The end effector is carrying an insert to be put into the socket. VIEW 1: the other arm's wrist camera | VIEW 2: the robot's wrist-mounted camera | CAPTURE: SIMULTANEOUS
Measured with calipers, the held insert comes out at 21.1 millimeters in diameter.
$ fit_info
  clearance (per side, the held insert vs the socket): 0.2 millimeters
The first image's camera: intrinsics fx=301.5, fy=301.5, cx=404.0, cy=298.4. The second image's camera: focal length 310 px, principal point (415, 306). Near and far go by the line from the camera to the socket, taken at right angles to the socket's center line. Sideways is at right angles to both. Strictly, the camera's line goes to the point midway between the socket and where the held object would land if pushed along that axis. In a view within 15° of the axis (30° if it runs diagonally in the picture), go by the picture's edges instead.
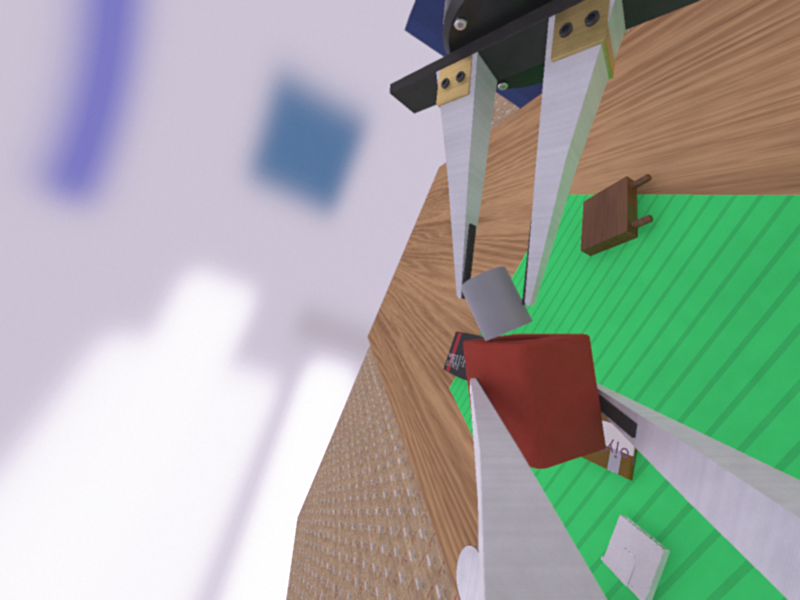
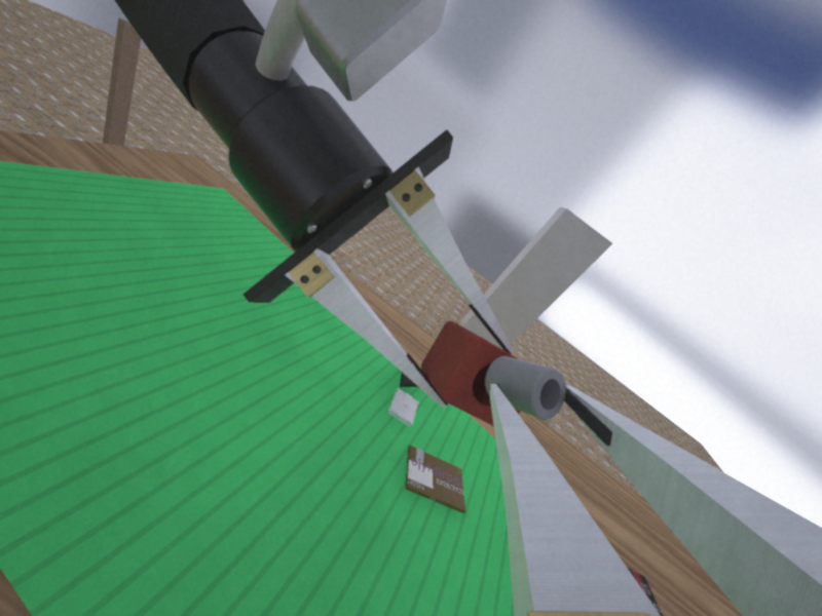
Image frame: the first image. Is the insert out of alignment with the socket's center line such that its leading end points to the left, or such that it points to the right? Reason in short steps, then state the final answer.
Leading end at (508, 331)
20 mm back along its center line: (488, 288)
If it were straight, that would be at (502, 284)
The difference has a component of 15.1 px to the left
At about 2.41 px/mm, that's 15.1 / 2.41 = 6.3 mm
Its tail end leans asin(6.3 / 20) = 18° that way, so its leading end points to the right
Answer: right
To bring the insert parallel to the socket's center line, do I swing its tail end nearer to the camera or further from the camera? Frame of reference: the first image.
nearer
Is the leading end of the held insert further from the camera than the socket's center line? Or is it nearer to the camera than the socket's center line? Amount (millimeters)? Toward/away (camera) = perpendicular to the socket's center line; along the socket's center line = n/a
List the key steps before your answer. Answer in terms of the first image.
The first image: leading end at (508, 331), socket at (518, 337)
The second image: leading end at (502, 378), socket at (494, 386)
Let g be the gap along the axis, d the offset away from the first image's camera, and s the offset to the right in the first image
s ≈ -3.7 mm
In the first image it looks 3.1 mm out along the axis: 1.0 g + 0.09 d = 3.1
In the second image it looks 0.6 mm out along the axis: 0.57 g + 0.72 d - 0.4 s = 0.6
Solving: g = 3.5 mm, d = -4.0 mm
Answer: nearer, 4.0 mm
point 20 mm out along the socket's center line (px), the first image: (512, 291)
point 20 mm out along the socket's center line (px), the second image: (516, 404)
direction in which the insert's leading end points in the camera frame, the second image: [-0.51, -0.05, 0.86]
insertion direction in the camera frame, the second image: [-0.22, -0.14, 0.97]
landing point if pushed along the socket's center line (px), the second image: (498, 375)
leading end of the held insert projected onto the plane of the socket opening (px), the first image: (509, 339)
